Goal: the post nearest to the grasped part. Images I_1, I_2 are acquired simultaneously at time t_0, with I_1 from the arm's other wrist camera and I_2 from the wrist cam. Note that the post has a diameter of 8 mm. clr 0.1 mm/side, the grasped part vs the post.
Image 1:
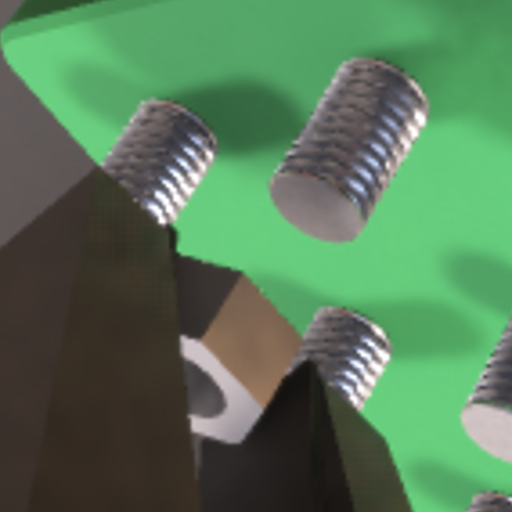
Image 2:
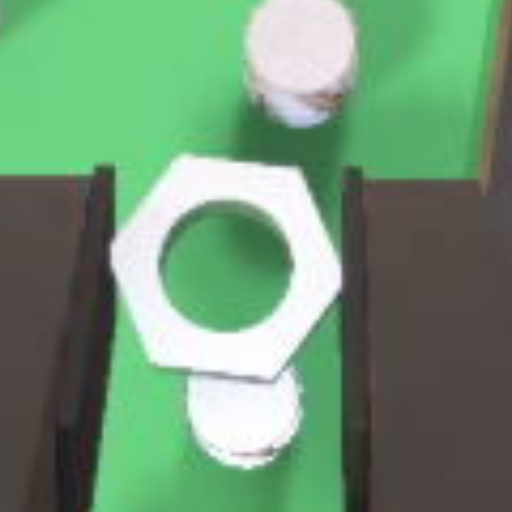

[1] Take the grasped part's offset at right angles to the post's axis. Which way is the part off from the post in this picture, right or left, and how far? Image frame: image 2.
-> Left, 1 mm
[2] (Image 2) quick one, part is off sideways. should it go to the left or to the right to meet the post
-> to the right
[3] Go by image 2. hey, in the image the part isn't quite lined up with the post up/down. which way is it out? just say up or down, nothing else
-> up
